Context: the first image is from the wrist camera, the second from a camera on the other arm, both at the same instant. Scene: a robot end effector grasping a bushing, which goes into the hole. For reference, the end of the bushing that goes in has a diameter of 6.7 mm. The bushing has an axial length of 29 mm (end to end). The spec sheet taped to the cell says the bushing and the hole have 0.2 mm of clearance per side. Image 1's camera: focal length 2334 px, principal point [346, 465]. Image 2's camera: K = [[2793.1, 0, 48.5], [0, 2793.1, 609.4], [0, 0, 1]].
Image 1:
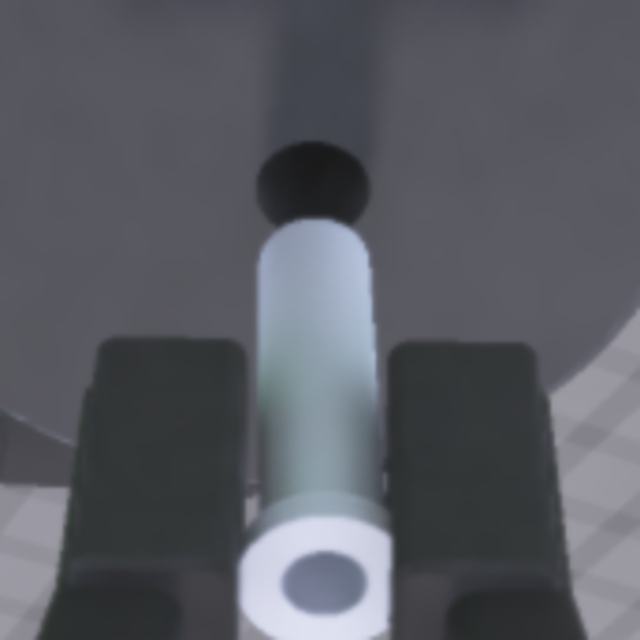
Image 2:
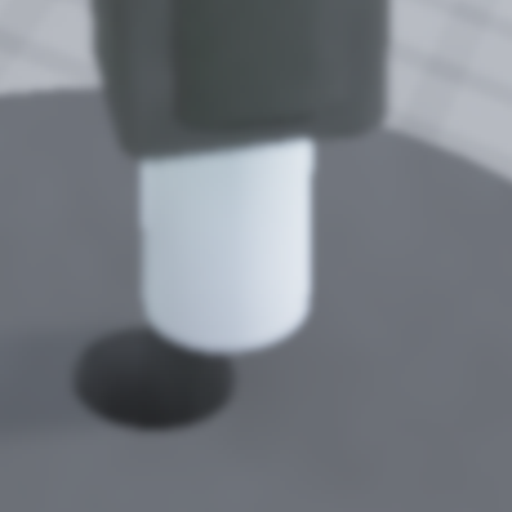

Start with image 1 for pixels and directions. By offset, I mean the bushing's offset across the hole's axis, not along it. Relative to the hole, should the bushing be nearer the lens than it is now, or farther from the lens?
Nearer

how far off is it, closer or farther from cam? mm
farther, 3.0 mm

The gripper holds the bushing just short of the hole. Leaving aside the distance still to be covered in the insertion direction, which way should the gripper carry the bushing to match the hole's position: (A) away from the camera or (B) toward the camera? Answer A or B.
B

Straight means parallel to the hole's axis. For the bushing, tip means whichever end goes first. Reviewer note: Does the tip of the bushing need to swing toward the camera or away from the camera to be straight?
The tip needs to swing 2.2° toward the camera.
